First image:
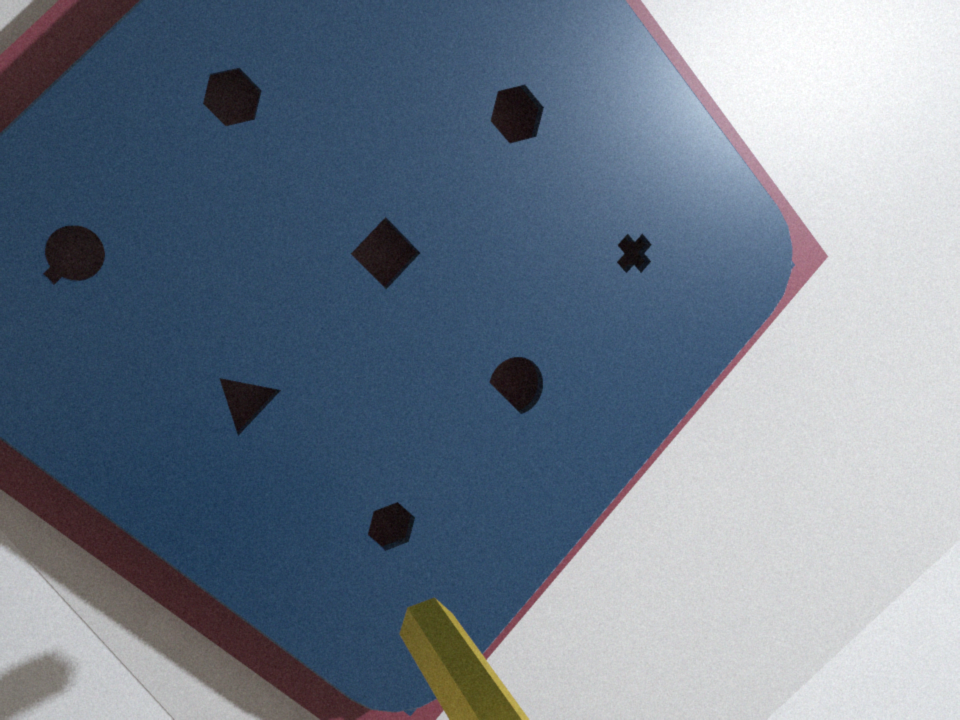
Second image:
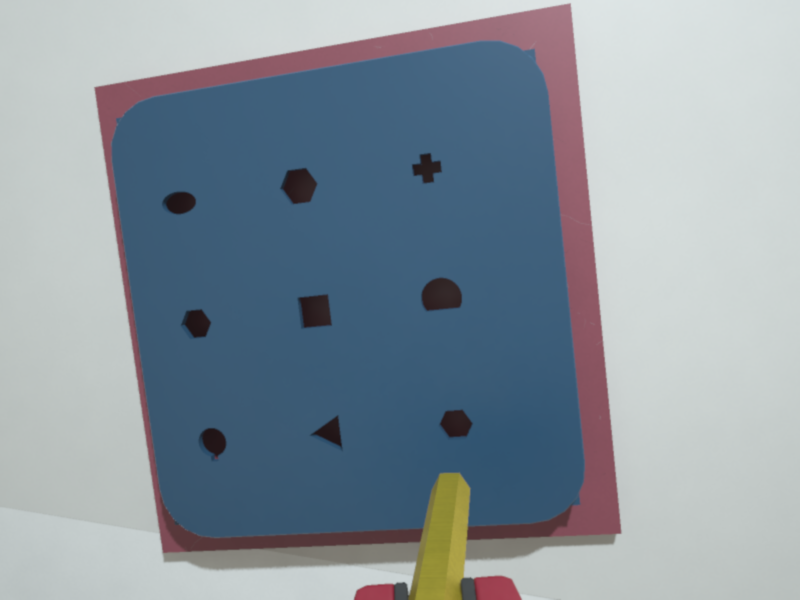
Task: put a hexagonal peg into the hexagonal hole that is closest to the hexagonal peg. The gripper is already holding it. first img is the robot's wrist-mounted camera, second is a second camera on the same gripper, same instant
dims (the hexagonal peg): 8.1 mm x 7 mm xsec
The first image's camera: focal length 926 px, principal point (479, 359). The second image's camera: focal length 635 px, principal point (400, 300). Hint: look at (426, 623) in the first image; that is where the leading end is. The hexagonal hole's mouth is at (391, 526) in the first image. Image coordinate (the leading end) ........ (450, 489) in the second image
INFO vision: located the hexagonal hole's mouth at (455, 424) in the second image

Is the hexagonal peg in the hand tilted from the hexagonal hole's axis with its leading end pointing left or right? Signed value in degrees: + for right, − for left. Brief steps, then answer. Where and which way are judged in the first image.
Leading end at (426, 623)
20 mm back along its center line: (474, 697)
If it were straight, that would be at (477, 691)
The difference has a component of 2.9 px left
At about 7.77 px/mm, that's 2.9 / 7.77 = 0.4 mm
Its back end leans asin(0.4 / 20) = 1° that way, so its leading end points right
=> 1
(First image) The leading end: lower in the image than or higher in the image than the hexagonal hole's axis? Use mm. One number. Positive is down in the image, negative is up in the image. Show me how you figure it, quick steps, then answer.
Leading end at (426, 623), hexagonal hole at (391, 526)
Gap along the axis ≈ 29.7 mm
Pushed straight in, it lands at (372, 552)
Its miss has a component of 22.9 px down in the image
Scale that way ≈ 5.55 px/mm
Offset = 22.9 / 5.55 = 4.1 mm
=> 4.1
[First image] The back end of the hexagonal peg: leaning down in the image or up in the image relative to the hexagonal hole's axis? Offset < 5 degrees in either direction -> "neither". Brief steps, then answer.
Leading end at (426, 623)
20 mm back along its center line: (474, 697)
If it were straight, that would be at (477, 691)
The difference has a component of 5.5 px down in the image
At about 7.57 px/mm, that's 5.5 / 7.57 = 0.7 mm
Its back end leans asin(0.7 / 20) = 2° that way, so its leading end points up in the image
=> neither
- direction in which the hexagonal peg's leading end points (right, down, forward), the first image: [-0.35, -0.19, 0.92]
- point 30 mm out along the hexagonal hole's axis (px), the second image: (445, 464)
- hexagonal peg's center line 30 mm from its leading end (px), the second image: (440, 564)
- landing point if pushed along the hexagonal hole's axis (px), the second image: (459, 445)
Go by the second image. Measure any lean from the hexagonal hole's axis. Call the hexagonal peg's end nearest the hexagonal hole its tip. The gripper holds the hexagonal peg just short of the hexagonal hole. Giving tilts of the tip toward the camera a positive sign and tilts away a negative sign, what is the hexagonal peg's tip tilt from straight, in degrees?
+2°
